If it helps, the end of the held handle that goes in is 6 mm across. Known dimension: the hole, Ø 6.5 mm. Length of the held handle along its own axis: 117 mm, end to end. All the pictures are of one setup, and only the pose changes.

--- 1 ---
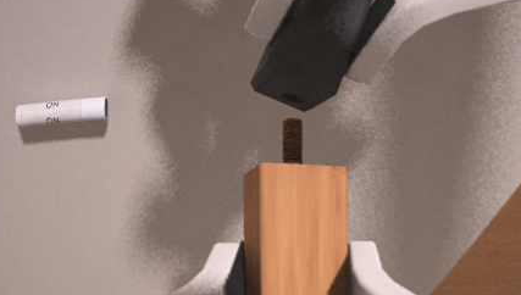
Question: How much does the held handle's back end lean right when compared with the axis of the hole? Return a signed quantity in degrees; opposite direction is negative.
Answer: 20
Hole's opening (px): (293, 99)
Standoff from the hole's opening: 4.9 mm

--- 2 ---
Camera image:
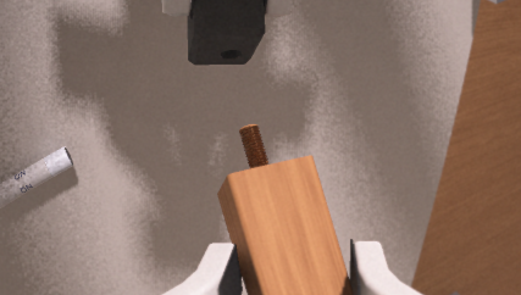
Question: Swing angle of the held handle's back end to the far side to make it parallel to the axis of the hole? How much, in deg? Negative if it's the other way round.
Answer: 3
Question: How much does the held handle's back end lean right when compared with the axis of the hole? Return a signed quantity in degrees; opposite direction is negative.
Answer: 11
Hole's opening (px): (231, 54)
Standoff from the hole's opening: 24.0 mm
